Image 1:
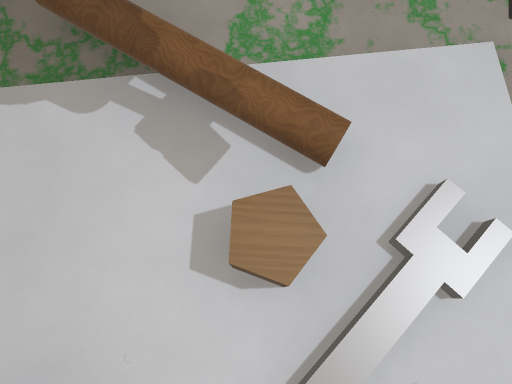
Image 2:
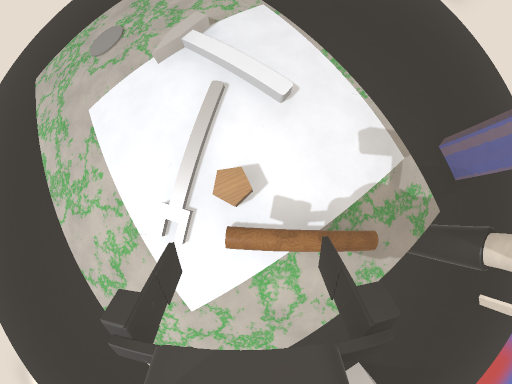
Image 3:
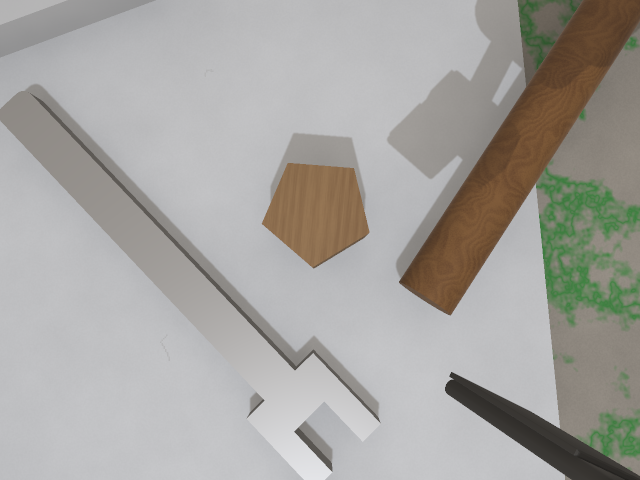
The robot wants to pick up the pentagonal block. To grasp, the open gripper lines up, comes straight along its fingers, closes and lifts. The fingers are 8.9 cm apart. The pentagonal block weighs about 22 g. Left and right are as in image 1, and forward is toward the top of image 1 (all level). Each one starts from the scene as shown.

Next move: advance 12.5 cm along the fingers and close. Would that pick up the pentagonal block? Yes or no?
Yes

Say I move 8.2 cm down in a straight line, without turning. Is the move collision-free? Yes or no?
Yes

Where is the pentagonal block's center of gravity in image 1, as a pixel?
(272, 238)

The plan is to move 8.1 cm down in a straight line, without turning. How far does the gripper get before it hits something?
All the way

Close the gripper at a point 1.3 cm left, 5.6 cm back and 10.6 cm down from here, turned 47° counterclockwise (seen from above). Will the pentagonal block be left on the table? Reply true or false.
false

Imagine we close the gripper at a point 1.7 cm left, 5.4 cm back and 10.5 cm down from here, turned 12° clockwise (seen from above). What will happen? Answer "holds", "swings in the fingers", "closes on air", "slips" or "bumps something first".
holds
